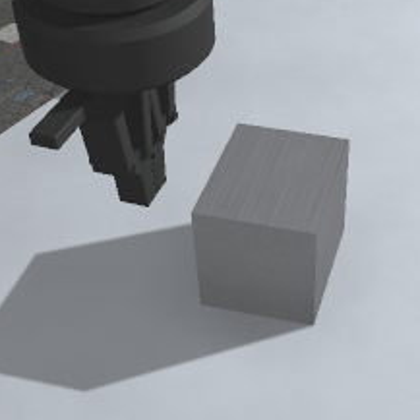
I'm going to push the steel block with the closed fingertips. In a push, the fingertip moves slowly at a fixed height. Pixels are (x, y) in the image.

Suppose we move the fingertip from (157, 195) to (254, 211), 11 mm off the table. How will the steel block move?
It slides, and turns clockwise by about 10° (seen from above).

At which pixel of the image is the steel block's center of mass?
(274, 222)
